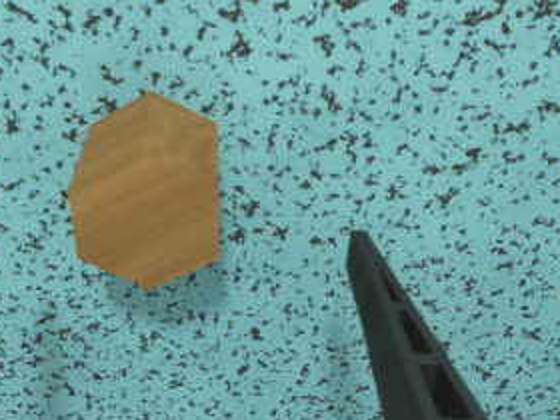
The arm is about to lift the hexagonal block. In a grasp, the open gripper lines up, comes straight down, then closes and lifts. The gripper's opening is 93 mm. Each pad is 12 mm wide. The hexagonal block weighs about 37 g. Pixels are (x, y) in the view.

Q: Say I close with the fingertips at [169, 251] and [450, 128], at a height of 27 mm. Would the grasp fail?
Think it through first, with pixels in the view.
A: Way in: a finger hits the hexagonal block at [157, 265].
Answer: Yes
